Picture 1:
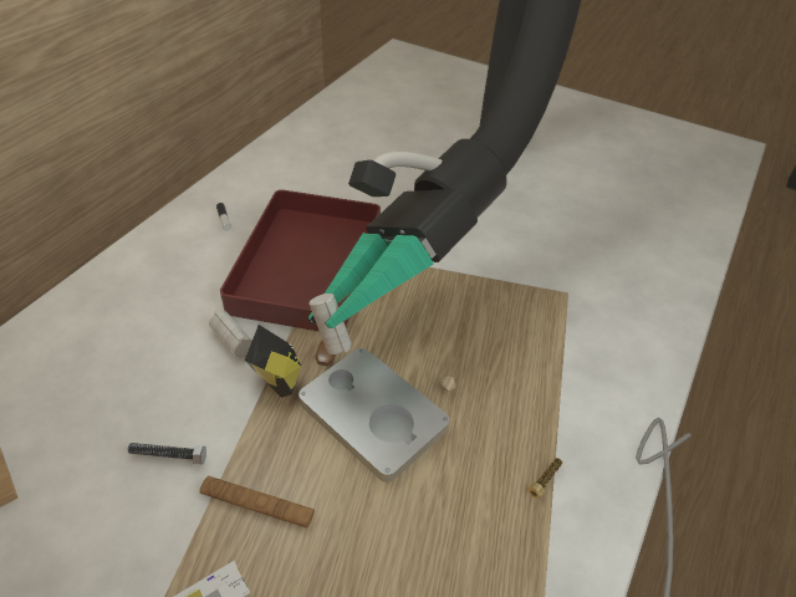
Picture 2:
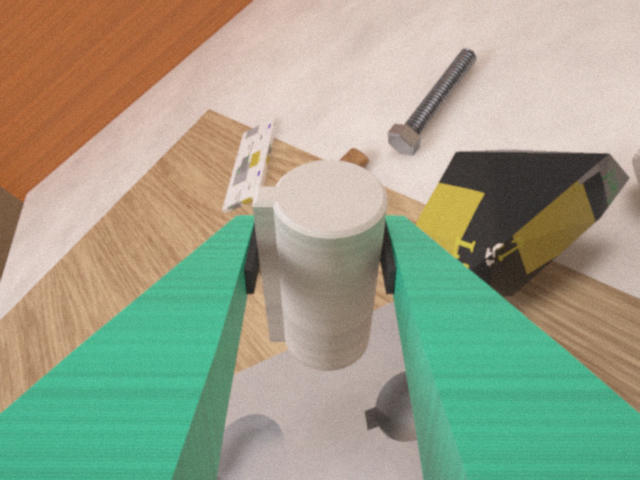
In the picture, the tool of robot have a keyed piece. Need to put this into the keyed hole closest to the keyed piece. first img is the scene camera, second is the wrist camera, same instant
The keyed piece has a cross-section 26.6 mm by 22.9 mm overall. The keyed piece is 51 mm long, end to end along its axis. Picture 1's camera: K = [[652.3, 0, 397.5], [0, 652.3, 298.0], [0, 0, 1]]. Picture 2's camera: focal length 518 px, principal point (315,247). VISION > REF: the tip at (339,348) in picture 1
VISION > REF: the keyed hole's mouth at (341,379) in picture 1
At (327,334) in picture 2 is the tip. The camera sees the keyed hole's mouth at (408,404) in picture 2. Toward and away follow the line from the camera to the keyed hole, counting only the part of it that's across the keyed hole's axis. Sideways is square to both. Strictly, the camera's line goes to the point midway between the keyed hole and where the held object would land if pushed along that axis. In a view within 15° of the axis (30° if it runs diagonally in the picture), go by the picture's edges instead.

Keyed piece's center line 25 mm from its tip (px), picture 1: (330,324)
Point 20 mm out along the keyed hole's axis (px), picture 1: (340,366)
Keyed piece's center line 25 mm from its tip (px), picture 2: (328,275)
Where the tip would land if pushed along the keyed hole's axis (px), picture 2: (403,404)
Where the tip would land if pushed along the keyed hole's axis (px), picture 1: (341,380)
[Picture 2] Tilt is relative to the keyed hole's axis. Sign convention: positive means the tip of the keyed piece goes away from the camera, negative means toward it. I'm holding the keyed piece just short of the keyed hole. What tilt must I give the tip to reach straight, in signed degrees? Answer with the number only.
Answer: -22
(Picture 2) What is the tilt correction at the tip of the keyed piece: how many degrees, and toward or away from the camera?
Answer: 22° toward the camera
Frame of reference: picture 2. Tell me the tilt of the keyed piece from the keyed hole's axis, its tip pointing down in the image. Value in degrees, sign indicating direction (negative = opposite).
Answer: 24
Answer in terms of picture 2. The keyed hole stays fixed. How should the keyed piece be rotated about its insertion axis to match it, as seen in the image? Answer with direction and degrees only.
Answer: counterclockwise 6 degrees
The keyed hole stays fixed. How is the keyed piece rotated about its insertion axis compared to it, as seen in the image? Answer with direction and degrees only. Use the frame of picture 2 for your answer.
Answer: clockwise 6 degrees
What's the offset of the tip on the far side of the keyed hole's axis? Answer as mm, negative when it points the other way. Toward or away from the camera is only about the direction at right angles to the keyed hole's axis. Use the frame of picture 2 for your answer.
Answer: 1.3
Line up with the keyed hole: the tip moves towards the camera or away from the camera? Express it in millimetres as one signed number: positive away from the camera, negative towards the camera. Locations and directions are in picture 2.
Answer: -1.3
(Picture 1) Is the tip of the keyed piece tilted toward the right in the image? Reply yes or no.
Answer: yes
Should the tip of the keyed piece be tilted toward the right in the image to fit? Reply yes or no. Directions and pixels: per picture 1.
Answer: no
